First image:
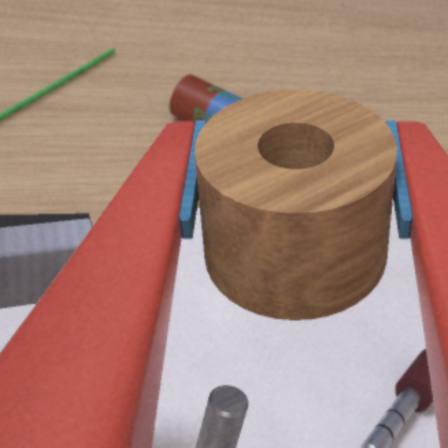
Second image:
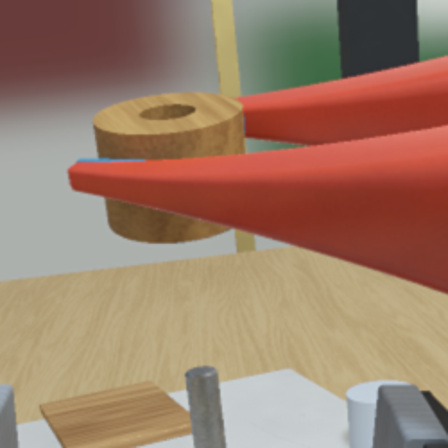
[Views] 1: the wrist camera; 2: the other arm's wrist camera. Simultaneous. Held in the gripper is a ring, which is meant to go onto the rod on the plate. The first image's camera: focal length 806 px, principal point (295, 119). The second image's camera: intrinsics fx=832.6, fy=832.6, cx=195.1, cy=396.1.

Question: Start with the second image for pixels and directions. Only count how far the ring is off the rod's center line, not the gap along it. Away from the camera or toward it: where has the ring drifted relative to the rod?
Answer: Away from it
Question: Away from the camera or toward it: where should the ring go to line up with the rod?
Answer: Toward it
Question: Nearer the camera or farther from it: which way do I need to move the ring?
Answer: Nearer the camera.
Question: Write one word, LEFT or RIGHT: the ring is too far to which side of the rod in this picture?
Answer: LEFT
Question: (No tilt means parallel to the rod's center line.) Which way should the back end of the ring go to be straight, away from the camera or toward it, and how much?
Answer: Away from the camera, 15 degrees.
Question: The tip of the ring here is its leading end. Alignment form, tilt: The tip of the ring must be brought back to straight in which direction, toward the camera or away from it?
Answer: The tip must be brought back 15° toward the camera.
